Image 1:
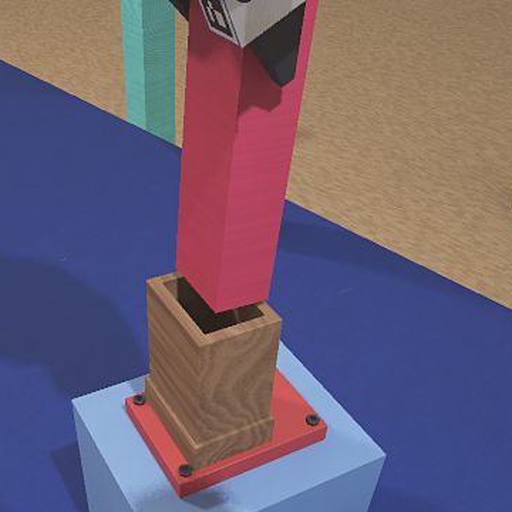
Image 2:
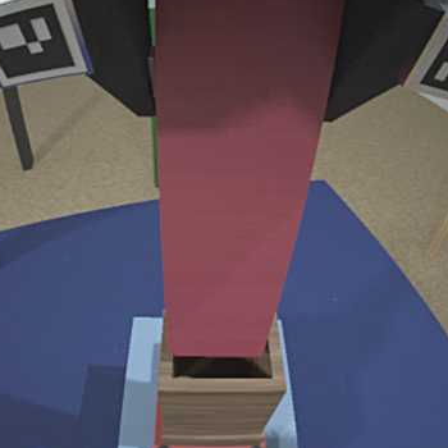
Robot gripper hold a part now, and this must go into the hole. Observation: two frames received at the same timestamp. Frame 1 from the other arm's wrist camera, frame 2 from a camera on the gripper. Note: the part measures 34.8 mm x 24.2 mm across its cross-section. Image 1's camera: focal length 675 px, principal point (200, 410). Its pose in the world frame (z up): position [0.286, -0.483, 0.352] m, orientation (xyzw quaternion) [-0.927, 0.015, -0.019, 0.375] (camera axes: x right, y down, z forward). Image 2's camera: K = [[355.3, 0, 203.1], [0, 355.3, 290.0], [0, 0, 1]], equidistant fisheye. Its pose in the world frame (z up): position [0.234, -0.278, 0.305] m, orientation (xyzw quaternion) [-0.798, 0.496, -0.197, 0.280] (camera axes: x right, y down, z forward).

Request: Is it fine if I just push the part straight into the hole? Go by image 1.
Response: Not yet. Swing the part's rear end 3° left, pivoting on its lower end. Shift the part 3.1 mm left and 5.0 mm toward the camera. Then guide it straight in.

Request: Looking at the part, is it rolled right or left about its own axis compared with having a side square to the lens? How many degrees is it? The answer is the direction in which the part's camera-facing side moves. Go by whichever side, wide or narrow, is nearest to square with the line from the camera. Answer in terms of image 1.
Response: 33° right
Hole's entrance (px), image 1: (212, 298)
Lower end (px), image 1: (220, 284)
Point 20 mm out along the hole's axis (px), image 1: (214, 256)
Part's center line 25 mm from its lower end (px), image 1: (226, 230)
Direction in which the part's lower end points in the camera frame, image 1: [-0.07, 0.71, 0.70]
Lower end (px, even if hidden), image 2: (215, 331)
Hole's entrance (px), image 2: (221, 347)
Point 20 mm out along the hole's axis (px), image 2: (226, 318)
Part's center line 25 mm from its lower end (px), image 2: (219, 288)
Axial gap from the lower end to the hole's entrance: 3.4 mm
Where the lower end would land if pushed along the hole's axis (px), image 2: (214, 336)
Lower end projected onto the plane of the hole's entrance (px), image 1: (220, 291)

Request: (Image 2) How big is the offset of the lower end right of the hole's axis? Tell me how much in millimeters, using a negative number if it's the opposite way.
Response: -3.5

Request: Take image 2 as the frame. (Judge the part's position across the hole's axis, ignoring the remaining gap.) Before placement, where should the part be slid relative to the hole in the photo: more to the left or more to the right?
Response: It should be slid more to the right.
